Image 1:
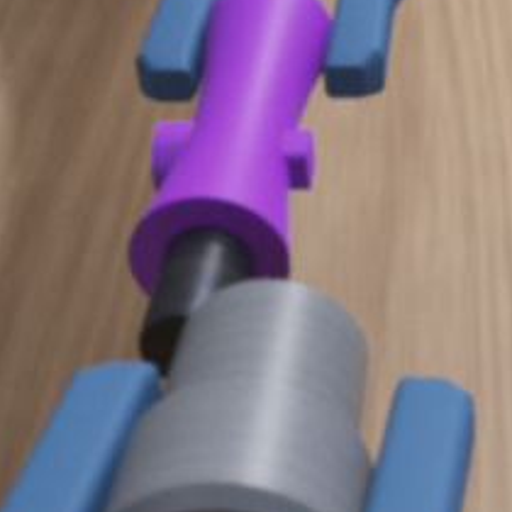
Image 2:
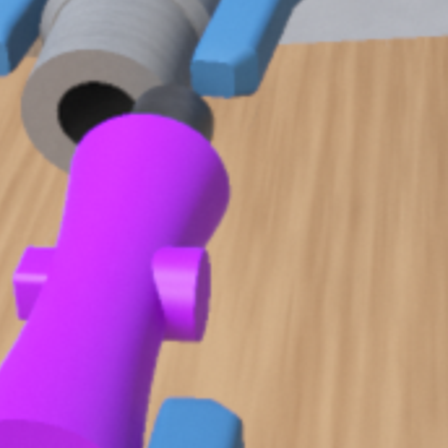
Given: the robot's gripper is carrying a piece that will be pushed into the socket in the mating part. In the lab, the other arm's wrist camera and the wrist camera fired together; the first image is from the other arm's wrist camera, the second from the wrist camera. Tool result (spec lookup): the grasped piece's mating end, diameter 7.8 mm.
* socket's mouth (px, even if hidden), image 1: (274, 356)
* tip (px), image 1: (185, 350)
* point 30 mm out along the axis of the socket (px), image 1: (317, 153)
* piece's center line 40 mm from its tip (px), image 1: (258, 76)
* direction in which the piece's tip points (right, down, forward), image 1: [0.01, 0.50, -0.87]
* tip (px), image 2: (174, 118)
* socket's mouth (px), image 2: (99, 117)
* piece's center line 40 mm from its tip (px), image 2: (65, 415)
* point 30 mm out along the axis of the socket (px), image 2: (12, 340)
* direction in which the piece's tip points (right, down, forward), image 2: [0.10, -0.42, 0.90]
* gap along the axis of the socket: 0 mm
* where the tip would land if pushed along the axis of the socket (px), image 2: (174, 116)
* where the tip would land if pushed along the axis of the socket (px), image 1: (184, 353)

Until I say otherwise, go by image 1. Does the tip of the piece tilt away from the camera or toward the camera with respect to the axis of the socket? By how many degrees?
away, 3 degrees

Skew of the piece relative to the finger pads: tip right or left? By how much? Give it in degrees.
0 degrees

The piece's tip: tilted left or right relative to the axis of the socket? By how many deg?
right, 1 degree
